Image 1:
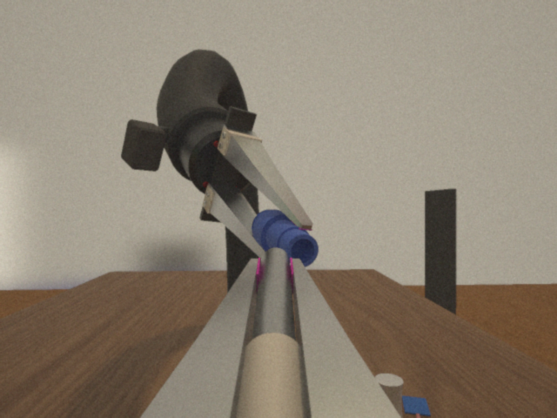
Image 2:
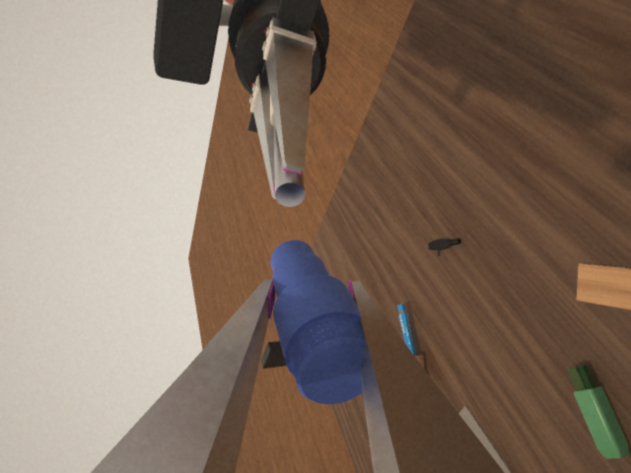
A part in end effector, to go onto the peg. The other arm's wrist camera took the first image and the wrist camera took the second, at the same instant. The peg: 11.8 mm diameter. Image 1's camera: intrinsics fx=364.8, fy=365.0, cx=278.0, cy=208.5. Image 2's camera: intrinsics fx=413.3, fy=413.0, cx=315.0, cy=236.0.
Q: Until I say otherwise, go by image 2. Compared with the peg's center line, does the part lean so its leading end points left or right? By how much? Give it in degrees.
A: left, 10°
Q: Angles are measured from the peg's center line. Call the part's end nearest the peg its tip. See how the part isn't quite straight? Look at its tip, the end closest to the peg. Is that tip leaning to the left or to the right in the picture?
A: Left
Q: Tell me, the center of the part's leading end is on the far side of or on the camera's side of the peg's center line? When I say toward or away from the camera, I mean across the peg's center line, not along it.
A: far side
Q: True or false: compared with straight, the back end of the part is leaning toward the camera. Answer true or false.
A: true
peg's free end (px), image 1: (275, 261)
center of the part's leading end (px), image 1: (302, 251)
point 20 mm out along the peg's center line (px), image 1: (275, 244)
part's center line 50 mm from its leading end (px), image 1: (272, 229)
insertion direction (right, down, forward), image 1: [0.00, 0.24, -0.97]
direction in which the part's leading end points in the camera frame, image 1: [0.30, 0.15, -0.94]
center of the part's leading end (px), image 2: (292, 259)
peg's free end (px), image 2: (290, 194)
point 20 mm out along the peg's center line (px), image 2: (292, 228)
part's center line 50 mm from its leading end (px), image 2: (330, 350)
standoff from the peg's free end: 22 mm
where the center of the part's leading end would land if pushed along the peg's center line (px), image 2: (290, 220)
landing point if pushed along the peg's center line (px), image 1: (306, 269)
